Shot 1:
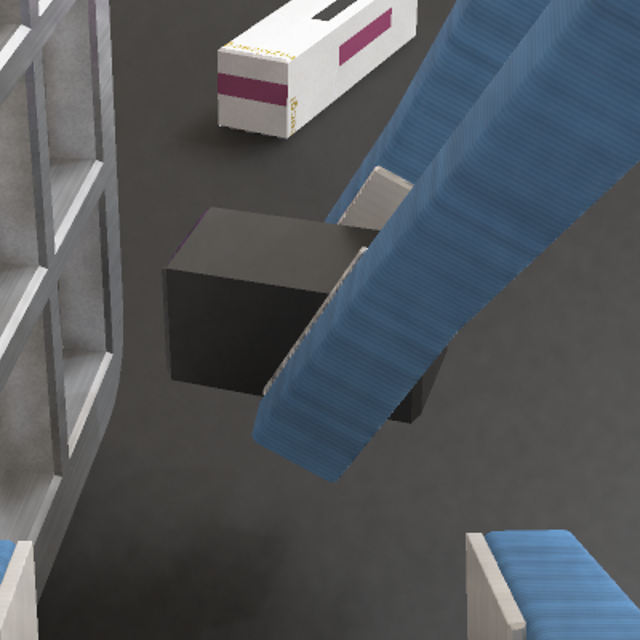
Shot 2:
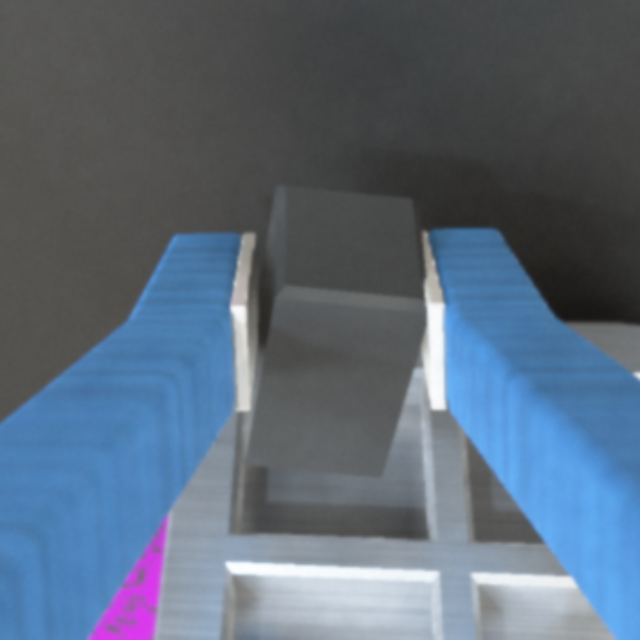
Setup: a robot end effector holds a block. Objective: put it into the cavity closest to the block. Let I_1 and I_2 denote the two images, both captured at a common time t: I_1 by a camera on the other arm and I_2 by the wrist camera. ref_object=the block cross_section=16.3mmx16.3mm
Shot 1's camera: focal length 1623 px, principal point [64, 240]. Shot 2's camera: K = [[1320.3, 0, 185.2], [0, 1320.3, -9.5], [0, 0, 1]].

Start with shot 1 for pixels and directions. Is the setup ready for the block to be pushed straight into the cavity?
Not yet. Swing the block's tail end 5° up in the image and 9° farther from the camera, pivoting on its tip. Roll it 2° clockwise, as seen from its tail end. Shift the block 4.7 mm down in the image. Then push it straight in.
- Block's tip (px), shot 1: [184, 291]
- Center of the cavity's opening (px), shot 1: [87, 320]
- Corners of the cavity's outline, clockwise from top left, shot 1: [103, 196], [111, 352], [70, 451], [59, 284]
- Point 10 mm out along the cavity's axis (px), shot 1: [163, 326]
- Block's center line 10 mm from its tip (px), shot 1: [259, 303]
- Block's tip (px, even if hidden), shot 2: [311, 416]
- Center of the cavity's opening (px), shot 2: [332, 447]
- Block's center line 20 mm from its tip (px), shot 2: [334, 312]
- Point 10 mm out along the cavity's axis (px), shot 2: [330, 400]
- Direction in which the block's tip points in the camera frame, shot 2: [-0.08, 0.79, 0.61]
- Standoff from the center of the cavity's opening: 12.3 mm
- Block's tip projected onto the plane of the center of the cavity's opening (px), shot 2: [314, 475]
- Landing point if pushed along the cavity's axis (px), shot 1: [89, 284]
